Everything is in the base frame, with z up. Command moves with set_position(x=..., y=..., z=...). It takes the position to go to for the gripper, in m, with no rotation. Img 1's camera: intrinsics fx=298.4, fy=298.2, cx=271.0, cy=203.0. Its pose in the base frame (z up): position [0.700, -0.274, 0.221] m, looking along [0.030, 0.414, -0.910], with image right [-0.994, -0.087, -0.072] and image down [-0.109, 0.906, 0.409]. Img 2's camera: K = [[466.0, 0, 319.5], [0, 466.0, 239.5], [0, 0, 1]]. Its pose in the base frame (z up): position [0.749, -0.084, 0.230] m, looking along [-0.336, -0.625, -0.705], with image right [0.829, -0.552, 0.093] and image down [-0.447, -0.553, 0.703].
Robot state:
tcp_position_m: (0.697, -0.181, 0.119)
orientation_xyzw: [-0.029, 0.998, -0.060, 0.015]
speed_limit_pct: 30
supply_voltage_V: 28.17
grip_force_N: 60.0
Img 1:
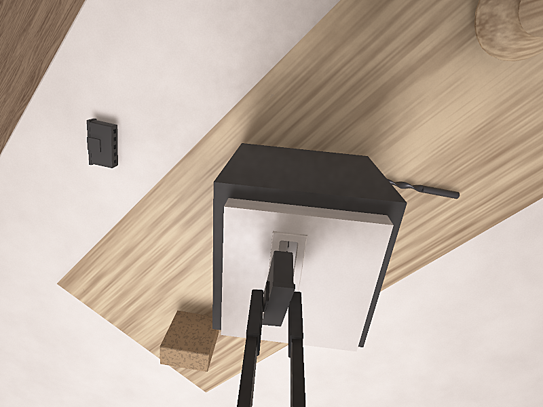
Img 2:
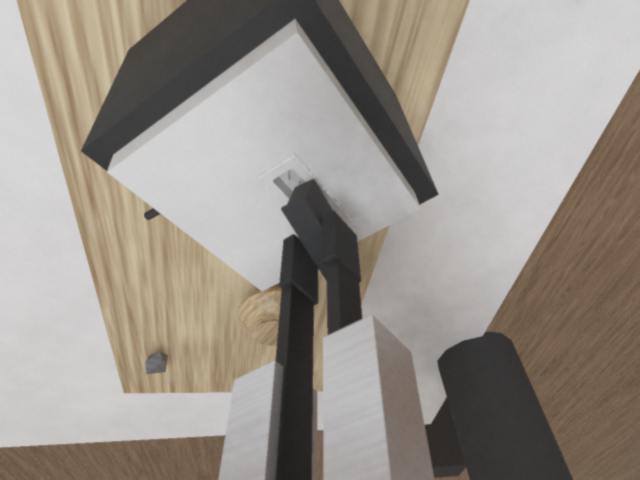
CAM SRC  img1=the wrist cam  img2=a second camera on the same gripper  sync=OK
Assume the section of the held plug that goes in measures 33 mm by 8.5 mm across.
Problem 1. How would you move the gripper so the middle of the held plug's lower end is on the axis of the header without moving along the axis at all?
set_position(x=0.693, y=-0.177, z=0.119)
